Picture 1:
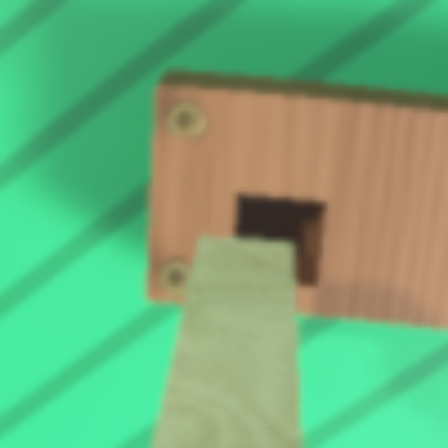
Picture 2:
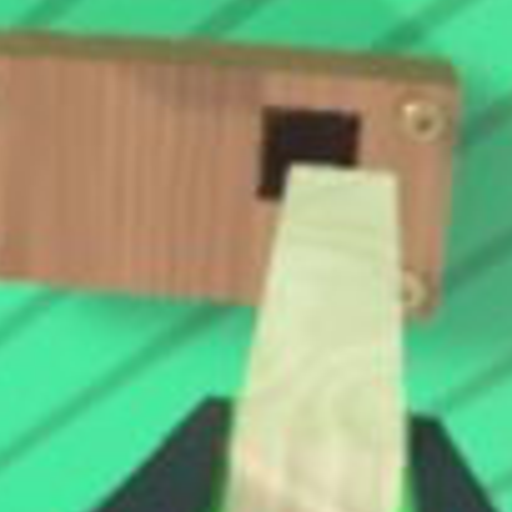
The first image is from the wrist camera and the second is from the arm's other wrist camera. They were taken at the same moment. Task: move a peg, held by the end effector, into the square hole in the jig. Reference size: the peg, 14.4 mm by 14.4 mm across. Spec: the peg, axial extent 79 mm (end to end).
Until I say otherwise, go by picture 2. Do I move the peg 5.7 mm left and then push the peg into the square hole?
Yes. It's already straight, so go ahead.
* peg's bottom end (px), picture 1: (242, 283)
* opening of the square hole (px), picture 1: (277, 240)
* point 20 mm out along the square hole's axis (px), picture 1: (278, 273)
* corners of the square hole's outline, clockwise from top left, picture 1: (236, 193), (327, 201), (318, 287), (229, 279)
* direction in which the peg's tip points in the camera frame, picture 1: [0.15, -0.47, 0.87]
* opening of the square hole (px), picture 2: (309, 157)
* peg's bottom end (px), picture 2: (339, 218)
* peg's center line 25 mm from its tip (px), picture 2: (333, 284)
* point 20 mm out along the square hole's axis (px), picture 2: (302, 195)
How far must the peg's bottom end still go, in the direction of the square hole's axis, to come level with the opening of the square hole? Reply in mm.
Unclear from this far: about 20 to 43 mm. A closer look would help.
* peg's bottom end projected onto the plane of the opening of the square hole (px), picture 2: (344, 162)
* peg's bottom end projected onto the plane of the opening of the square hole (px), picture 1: (246, 235)
